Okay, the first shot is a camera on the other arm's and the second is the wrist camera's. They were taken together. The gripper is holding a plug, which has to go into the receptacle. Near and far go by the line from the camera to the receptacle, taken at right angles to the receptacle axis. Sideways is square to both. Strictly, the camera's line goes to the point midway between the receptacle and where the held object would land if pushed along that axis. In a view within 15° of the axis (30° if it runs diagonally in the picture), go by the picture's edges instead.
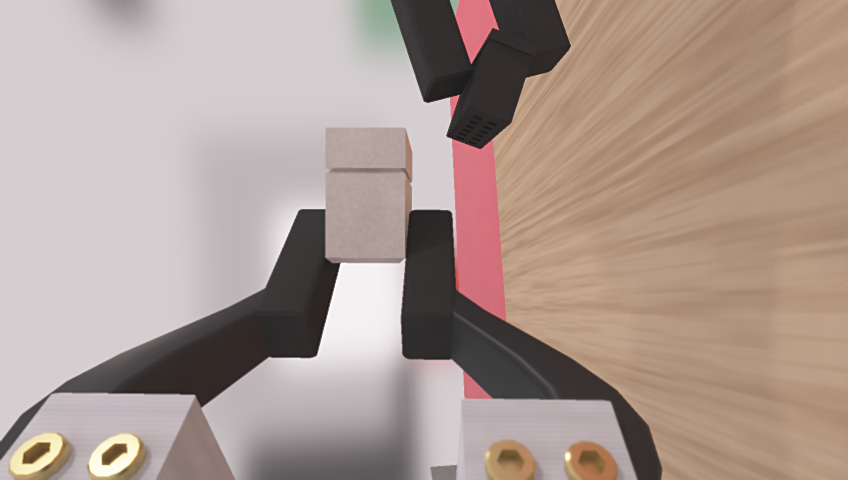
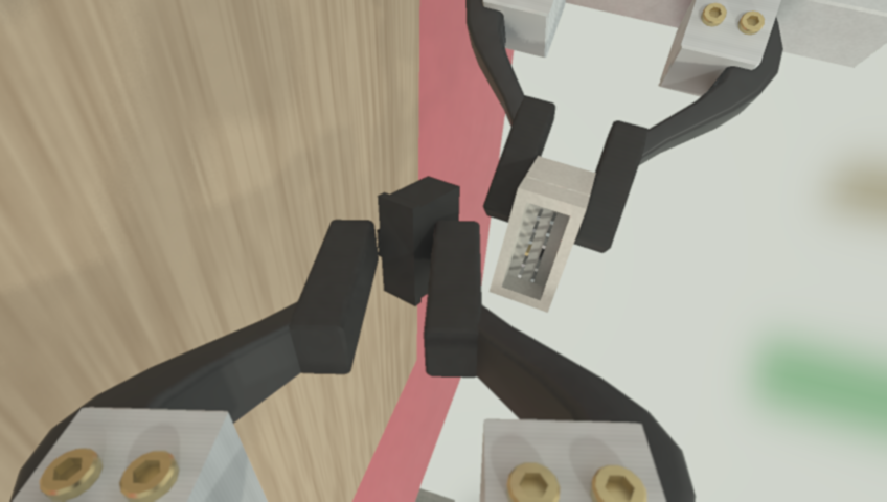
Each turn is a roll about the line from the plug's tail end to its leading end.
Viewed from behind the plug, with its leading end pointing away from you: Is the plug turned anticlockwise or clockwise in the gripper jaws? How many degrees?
Clockwise, 2°
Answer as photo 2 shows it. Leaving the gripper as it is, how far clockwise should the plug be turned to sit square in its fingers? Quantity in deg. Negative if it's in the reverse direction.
-2
